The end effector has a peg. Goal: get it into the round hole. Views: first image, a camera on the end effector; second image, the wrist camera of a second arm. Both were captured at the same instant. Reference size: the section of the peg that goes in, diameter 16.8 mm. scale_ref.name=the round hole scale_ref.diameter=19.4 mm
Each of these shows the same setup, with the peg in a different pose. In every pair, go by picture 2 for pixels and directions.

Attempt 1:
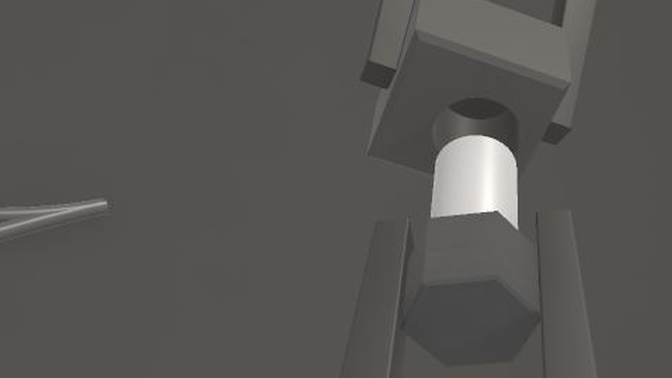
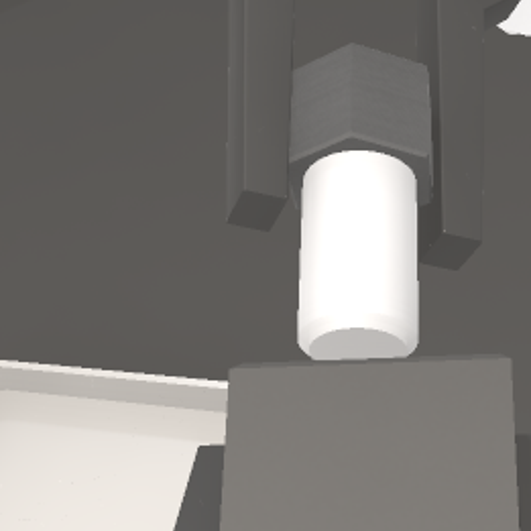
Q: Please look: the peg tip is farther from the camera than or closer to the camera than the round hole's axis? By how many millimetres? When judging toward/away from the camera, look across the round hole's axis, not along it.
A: 0.0 mm

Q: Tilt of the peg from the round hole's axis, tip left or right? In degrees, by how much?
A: 0°

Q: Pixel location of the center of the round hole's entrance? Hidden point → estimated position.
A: (357, 417)

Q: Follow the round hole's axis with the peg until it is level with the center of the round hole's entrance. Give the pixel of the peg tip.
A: (357, 417)

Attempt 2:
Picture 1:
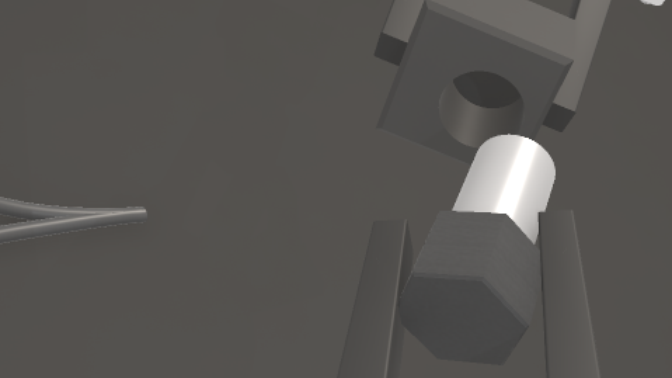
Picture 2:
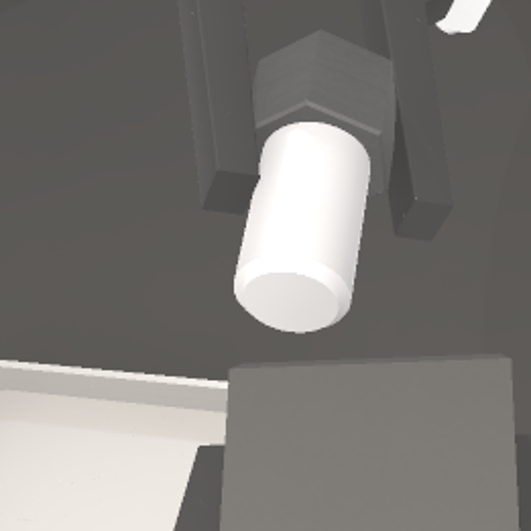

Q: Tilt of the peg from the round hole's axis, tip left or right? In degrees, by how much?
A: 6° left

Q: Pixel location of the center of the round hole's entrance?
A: (357, 417)

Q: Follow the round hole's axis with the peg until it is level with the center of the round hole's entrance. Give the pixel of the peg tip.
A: (286, 416)

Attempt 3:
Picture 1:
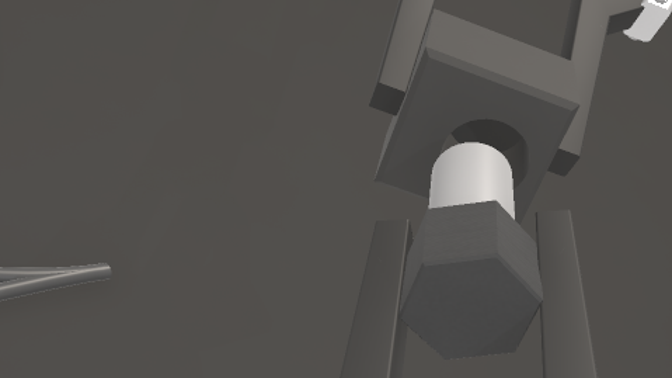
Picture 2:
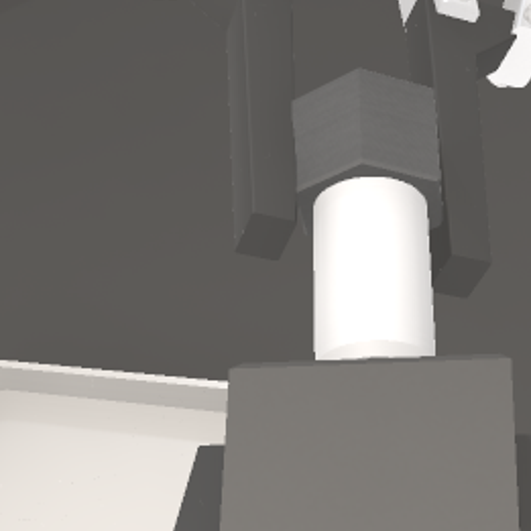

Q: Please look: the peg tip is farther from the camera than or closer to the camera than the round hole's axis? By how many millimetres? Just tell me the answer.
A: 0.8 mm farther

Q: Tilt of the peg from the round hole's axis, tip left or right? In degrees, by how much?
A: 2° right

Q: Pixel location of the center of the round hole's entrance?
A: (357, 417)

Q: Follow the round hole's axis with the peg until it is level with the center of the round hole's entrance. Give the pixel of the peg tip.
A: (375, 420)

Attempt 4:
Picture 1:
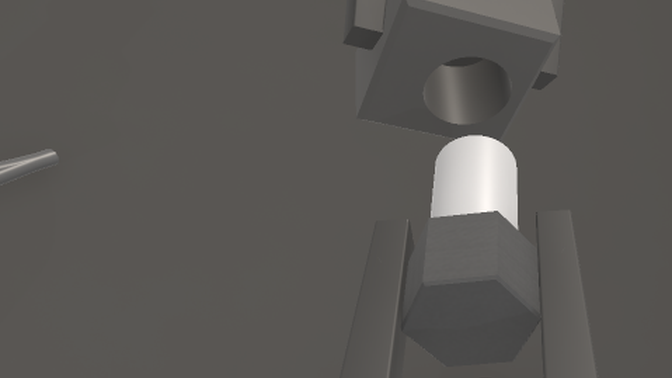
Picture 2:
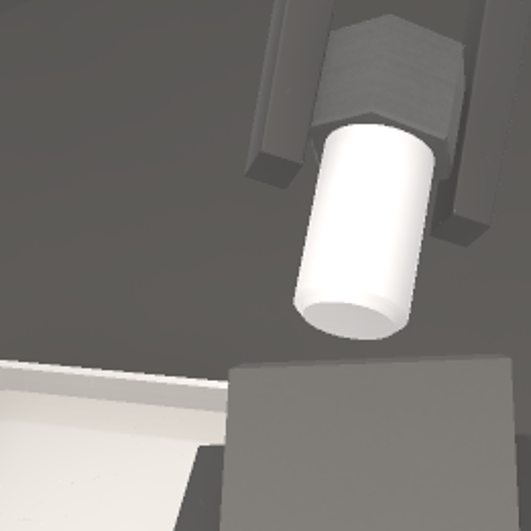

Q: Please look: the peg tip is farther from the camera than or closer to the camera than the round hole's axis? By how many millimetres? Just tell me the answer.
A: 4.5 mm farther

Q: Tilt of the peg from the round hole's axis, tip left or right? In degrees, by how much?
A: 9° left

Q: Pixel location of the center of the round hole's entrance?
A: (357, 417)

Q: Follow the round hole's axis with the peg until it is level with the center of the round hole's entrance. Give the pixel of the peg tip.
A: (347, 430)

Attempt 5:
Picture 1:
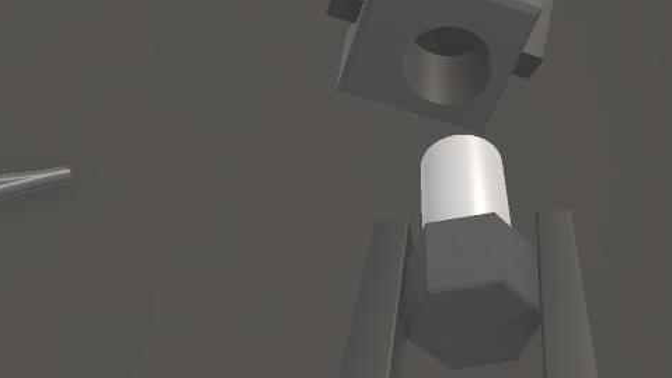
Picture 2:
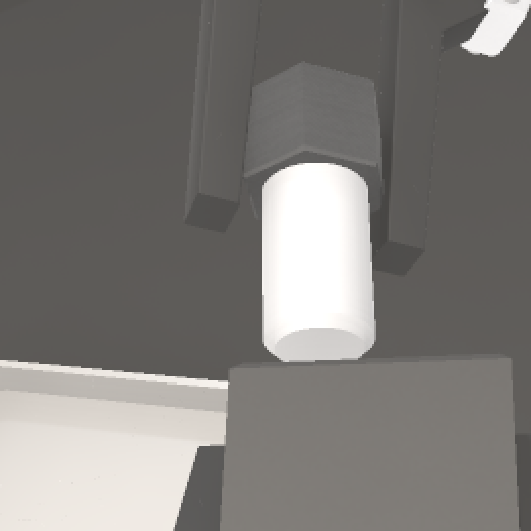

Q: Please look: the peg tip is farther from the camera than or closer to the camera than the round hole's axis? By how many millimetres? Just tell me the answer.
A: 11.9 mm farther

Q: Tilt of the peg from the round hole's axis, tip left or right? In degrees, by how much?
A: 3° right

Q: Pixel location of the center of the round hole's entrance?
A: (357, 417)

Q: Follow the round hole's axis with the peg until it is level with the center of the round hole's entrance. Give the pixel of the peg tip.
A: (317, 450)

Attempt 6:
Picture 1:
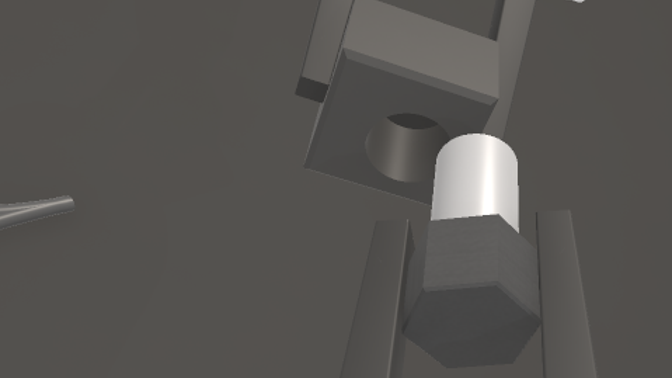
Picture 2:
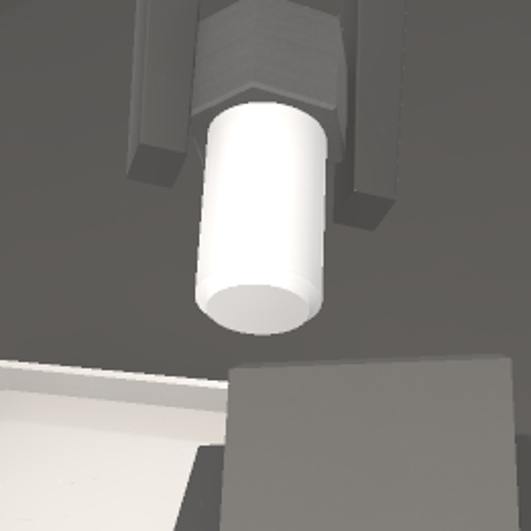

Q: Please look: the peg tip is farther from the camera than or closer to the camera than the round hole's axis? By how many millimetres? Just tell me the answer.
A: 8.9 mm closer

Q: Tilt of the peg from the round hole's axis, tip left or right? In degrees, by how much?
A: 0°

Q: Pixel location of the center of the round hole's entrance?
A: (357, 417)

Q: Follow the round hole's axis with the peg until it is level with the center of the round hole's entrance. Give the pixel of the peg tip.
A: (254, 386)
